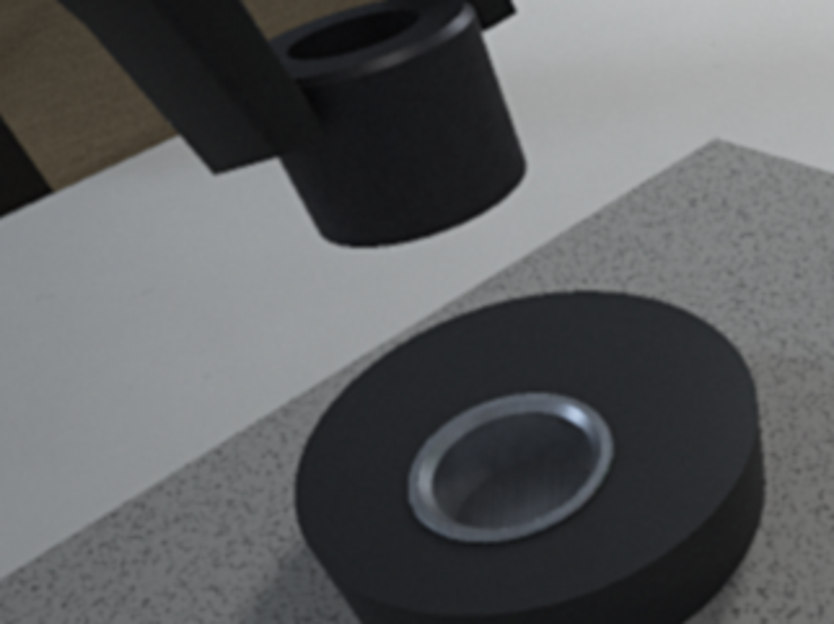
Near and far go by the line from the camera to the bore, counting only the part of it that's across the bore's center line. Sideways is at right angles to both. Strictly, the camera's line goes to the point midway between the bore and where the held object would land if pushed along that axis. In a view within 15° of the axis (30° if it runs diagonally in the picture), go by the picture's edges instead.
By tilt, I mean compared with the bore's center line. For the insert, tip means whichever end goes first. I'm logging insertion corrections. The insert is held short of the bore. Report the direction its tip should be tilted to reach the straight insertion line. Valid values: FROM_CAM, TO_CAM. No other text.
FROM_CAM

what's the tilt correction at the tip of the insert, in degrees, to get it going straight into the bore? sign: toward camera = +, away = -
-4°

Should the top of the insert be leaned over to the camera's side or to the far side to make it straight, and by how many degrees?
To the camera's side, 4 degrees.

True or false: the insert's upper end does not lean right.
true

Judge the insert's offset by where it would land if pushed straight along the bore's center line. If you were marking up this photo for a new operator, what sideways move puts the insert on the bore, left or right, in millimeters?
Left, 2.5 mm

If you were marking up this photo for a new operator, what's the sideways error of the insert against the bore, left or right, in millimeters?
Right, 2.5 mm

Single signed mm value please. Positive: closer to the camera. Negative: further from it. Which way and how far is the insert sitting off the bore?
9.2

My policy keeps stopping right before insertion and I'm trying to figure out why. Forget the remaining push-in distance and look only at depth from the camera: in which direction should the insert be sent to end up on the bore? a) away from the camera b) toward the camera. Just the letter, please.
a

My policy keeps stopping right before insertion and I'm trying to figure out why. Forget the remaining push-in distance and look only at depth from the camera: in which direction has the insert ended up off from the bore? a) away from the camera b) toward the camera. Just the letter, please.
b
